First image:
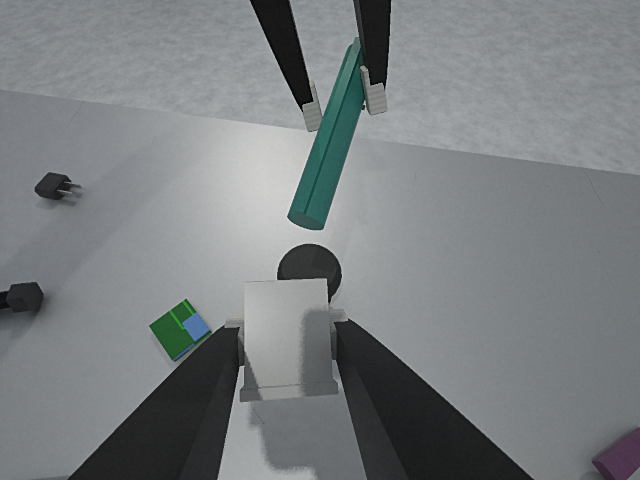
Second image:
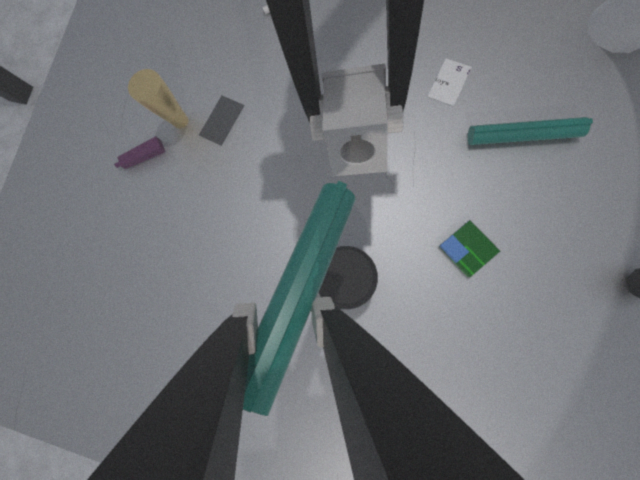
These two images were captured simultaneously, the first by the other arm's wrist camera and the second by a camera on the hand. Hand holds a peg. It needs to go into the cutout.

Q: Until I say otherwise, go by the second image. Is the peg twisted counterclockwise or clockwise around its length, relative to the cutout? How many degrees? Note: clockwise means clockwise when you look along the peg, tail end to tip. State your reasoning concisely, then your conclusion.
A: Across its tip, its midline runs from (322, 187) to (355, 201)
Matched to the cutout, that would run from (322, 190) to (355, 198)
So it's rolled about 18° clockwise
=> clockwise, 18 deg
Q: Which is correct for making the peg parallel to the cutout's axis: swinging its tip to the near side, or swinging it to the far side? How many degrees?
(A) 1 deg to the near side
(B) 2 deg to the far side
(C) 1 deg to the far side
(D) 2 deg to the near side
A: B
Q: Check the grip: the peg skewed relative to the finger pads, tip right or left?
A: right
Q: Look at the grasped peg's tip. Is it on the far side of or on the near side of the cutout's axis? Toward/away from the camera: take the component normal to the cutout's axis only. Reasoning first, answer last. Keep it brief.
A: The second image: tip at (338, 194), cutout at (357, 152)
The first image: tip at (305, 222), cutout at (286, 286)
Let g be the gap along the axis, d the offset away from the second image's camera, and s the offset to the right in the second image
s ≈ -10.1 mm
In the second image it looks 19.8 mm out along the axis: 0.75 g + 0.67 d + 0.02 s = 19.8
In the first image it looks 29.3 mm out along the axis: 0.99 g - 0.13 d - 0.01 s = 29.3
Solving: g = 29.1 mm, d = -2.8 mm
=> near side
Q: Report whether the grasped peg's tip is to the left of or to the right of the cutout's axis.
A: left
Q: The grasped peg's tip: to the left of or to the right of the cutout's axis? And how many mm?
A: left, 10.1 mm
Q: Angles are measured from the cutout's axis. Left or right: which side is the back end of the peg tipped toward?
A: Left
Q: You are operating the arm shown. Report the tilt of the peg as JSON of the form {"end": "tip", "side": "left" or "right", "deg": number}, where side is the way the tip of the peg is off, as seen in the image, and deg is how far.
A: {"end": "tip", "side": "right", "deg": 20}
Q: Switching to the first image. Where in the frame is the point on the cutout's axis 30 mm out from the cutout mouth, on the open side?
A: (284, 223)
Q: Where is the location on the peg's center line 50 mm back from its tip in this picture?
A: (335, 135)
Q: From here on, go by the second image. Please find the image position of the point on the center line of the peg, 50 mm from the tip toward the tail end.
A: (300, 283)
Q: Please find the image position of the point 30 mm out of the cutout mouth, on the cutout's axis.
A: (358, 198)
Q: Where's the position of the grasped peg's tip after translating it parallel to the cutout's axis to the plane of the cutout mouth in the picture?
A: (338, 150)
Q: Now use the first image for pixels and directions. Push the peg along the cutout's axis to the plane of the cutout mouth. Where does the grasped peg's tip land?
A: (308, 284)
